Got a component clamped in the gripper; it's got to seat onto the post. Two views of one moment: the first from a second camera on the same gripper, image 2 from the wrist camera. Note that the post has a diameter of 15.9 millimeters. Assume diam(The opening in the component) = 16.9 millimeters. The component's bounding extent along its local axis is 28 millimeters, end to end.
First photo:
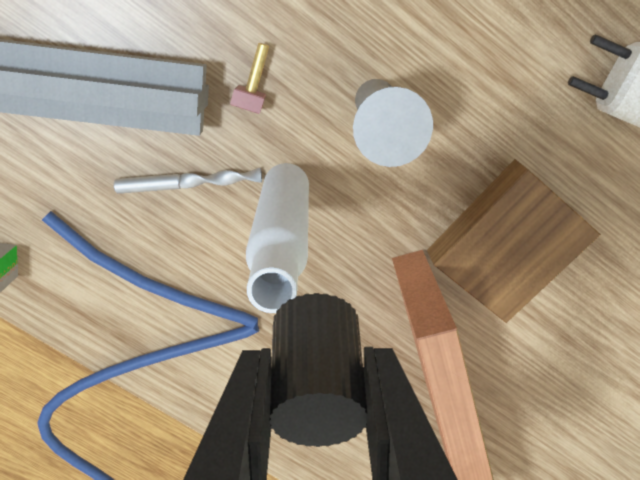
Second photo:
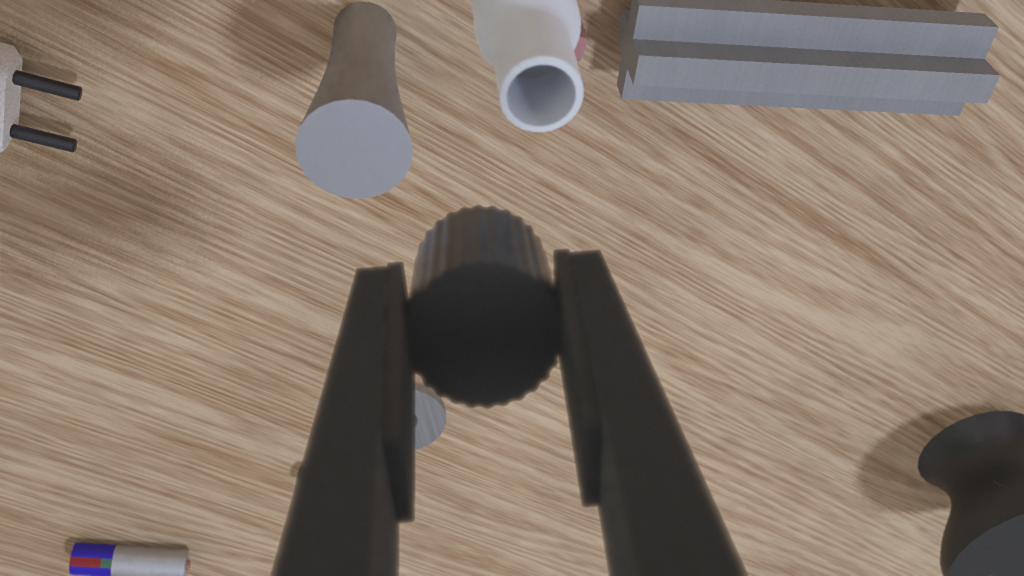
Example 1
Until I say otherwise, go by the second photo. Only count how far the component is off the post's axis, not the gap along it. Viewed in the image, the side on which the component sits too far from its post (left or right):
Left

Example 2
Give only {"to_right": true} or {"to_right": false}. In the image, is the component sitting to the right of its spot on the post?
{"to_right": false}

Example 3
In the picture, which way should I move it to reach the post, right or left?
right

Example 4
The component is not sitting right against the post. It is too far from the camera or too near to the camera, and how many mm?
Too far from the camera, by 8.5 mm.

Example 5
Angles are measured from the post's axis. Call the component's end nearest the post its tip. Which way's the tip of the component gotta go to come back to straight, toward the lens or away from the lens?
Toward
